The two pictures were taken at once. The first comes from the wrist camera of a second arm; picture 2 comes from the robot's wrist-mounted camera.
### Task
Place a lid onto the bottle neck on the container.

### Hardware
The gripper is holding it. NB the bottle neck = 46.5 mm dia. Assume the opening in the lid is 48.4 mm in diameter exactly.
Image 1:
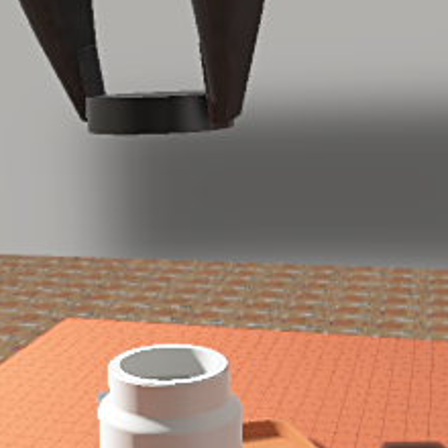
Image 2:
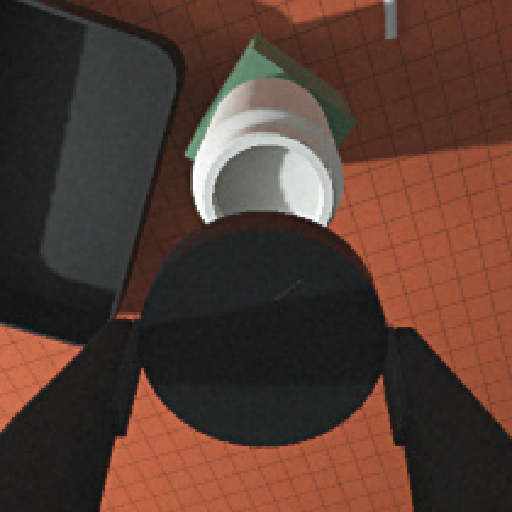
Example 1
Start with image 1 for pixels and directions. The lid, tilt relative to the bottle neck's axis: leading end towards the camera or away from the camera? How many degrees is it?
0°
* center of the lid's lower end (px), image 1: [160, 128]
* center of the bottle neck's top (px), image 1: [168, 362]
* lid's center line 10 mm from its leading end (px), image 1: [159, 99]
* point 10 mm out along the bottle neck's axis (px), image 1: [167, 338]
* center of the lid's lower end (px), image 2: [263, 320]
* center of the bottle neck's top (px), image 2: [267, 199]
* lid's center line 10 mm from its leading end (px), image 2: [262, 343]
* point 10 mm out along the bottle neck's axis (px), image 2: [267, 209]
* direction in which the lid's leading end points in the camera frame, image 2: [0.01, -0.43, 0.90]
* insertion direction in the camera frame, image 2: [0.01, -0.43, 0.90]
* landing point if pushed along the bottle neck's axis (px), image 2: [267, 199]
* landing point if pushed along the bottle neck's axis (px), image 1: [168, 362]
